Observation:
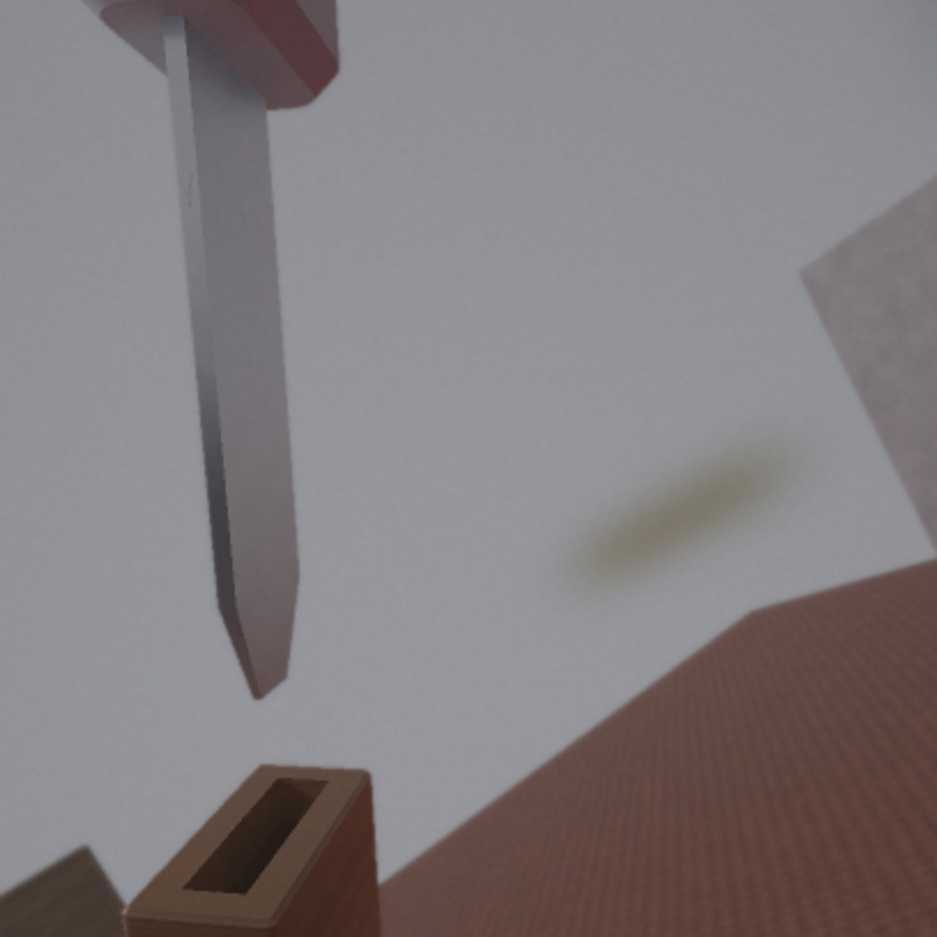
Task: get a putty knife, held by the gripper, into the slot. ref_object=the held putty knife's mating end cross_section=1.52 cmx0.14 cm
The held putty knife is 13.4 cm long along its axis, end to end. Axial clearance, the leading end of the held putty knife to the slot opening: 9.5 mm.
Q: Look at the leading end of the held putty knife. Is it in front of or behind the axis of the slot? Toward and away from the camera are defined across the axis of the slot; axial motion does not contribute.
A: Behind
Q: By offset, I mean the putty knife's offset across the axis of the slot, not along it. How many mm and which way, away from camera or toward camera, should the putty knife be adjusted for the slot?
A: 6 mm toward the camera.
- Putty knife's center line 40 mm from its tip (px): (225, 134)
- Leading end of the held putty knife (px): (271, 688)
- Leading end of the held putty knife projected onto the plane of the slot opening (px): (281, 796)
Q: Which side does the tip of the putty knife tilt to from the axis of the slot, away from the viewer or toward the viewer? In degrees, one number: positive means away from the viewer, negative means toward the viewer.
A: -3
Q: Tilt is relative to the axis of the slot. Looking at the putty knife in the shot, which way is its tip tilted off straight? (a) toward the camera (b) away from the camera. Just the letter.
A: a
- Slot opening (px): (264, 828)
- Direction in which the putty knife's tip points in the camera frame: [0.03, 0.97, 0.25]
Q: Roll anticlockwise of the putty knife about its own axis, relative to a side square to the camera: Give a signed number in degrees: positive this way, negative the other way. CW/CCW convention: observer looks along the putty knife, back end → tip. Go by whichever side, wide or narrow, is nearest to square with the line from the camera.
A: -20
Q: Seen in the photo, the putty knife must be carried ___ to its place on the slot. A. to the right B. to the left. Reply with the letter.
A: B
